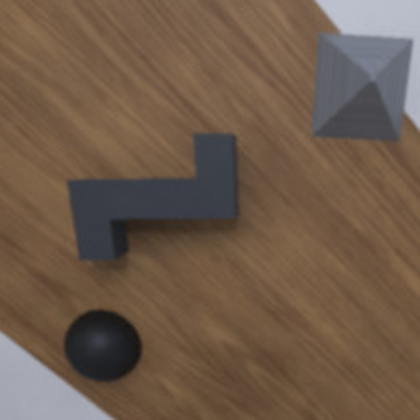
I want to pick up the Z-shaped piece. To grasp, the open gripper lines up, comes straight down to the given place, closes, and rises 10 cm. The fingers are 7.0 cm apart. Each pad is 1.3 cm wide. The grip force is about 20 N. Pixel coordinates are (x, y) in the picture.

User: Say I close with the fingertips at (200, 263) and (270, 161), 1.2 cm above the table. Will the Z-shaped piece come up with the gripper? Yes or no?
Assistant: No
